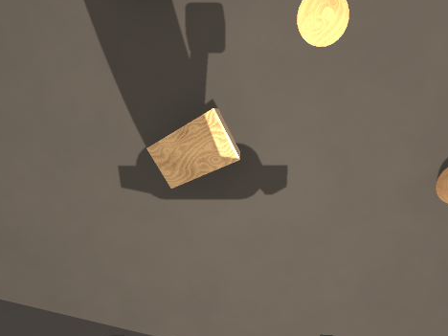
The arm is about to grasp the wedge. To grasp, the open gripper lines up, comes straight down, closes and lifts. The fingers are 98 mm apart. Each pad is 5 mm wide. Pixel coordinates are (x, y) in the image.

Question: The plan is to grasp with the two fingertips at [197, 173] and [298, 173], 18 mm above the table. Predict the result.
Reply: A finger hits the wedge on the way in.
